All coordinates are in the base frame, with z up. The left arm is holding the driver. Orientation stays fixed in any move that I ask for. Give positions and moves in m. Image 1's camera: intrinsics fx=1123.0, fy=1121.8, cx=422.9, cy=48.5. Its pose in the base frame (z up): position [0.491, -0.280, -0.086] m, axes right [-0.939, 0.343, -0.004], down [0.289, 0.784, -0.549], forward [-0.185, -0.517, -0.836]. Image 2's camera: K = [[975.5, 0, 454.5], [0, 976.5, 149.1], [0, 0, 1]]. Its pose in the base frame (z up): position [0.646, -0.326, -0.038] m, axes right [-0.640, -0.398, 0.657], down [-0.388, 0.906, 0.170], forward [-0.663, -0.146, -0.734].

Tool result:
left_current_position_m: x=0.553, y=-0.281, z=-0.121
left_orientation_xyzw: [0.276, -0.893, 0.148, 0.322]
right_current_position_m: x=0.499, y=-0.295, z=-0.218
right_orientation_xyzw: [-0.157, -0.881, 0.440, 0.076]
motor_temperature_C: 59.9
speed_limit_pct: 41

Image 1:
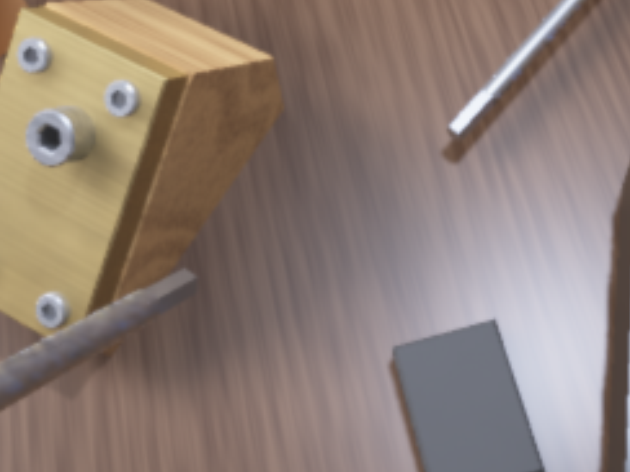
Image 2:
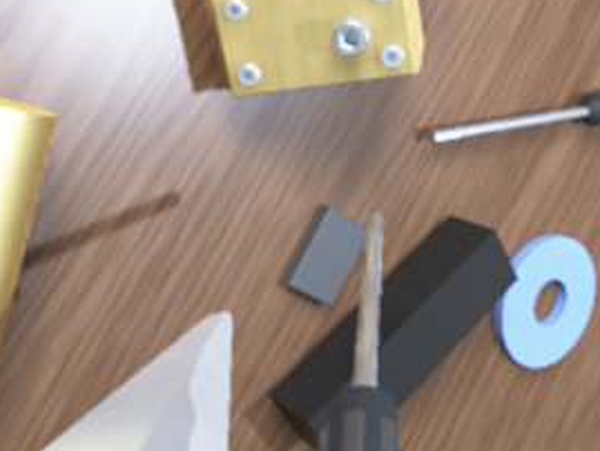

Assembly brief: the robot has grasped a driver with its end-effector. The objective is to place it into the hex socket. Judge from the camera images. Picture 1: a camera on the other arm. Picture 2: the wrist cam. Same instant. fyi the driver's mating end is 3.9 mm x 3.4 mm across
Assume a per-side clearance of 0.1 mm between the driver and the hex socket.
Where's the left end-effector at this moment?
x=0.553, y=-0.281, z=-0.121

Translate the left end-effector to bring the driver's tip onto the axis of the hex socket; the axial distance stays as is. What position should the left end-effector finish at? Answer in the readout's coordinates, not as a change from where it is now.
x=0.579, y=-0.308, z=-0.122

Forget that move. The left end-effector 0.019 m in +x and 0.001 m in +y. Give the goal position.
x=0.572, y=-0.280, z=-0.121
